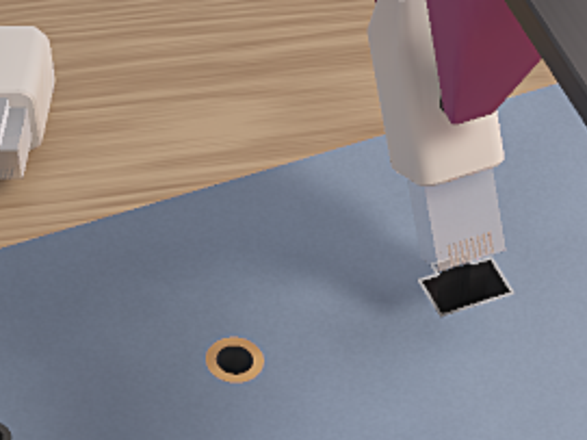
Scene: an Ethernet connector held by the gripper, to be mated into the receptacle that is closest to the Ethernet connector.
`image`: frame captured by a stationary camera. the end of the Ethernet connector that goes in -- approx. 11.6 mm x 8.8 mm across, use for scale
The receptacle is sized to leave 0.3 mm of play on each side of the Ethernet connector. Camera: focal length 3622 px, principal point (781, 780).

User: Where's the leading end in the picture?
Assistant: (463, 256)
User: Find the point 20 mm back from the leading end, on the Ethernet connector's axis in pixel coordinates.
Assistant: (443, 135)
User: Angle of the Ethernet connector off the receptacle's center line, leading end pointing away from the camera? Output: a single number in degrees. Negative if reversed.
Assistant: -26
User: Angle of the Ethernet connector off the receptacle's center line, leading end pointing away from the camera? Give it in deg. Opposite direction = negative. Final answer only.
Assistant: -26
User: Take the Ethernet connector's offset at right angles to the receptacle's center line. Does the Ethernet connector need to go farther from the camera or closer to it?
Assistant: Farther from the camera, by 2 mm.
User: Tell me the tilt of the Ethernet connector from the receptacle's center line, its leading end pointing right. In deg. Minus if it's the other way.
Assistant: 17
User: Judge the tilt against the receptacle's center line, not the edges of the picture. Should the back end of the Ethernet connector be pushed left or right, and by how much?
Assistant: Right, 17°
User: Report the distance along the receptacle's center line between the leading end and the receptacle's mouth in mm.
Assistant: 9 mm
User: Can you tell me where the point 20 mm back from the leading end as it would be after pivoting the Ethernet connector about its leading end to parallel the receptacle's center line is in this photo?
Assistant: (475, 170)
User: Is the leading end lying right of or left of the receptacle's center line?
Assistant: Left
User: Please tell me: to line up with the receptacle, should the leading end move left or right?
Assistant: Right
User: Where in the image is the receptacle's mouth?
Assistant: (466, 286)
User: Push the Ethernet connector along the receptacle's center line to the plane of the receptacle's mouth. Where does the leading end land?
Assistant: (458, 295)
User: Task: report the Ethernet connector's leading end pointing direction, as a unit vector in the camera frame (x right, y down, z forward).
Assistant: [0.11, 0.85, 0.51]
